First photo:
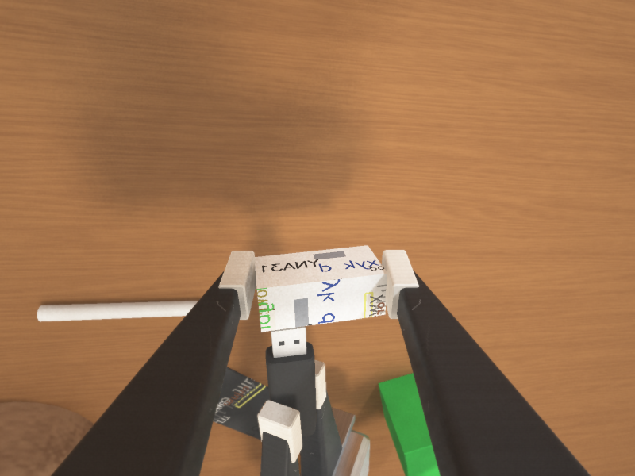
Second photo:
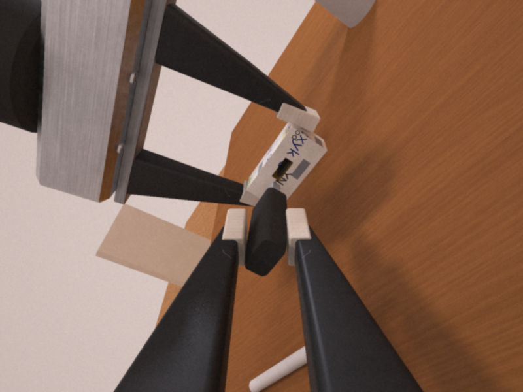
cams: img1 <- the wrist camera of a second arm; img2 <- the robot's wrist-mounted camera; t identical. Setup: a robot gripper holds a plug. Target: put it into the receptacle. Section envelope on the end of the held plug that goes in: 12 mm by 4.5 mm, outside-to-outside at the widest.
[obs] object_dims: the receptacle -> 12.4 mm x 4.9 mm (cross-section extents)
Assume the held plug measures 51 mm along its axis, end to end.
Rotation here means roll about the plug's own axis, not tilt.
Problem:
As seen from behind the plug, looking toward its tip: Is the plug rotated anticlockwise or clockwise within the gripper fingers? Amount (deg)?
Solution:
clockwise, 32 degrees

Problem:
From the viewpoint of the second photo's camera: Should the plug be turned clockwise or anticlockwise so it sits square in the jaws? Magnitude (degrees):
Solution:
anticlockwise, 32 degrees

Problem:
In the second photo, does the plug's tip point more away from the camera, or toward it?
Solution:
away

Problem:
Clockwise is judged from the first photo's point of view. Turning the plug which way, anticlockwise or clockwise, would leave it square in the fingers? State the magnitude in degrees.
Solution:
clockwise, 32 degrees

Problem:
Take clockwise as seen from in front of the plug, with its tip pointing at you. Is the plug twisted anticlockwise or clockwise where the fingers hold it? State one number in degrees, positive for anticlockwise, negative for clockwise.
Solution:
+32
